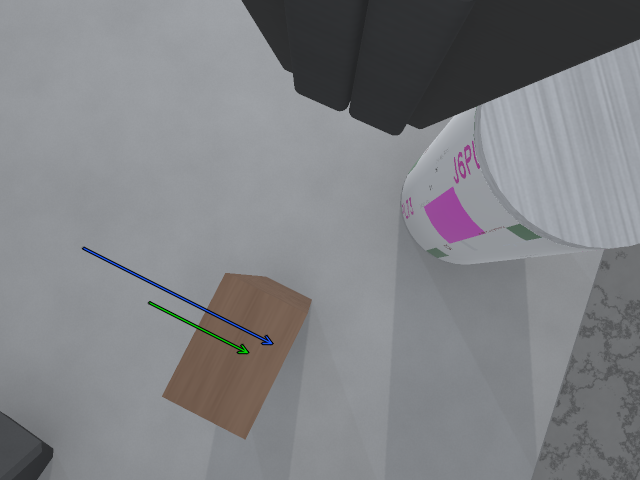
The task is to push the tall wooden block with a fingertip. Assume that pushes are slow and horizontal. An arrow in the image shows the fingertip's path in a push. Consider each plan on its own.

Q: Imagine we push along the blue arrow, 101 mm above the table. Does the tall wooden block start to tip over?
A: Yes.

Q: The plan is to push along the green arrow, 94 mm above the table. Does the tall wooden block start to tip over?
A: Yes.
